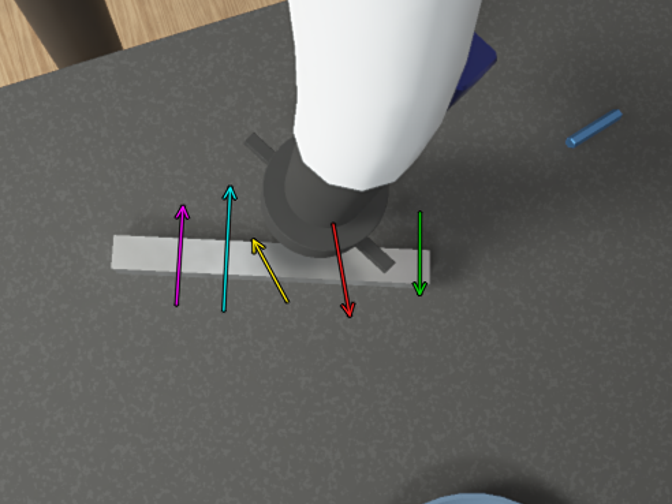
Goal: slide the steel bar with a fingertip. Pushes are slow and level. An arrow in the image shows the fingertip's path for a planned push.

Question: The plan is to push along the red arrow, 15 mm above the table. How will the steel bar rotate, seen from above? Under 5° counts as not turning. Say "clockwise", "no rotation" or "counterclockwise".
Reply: clockwise
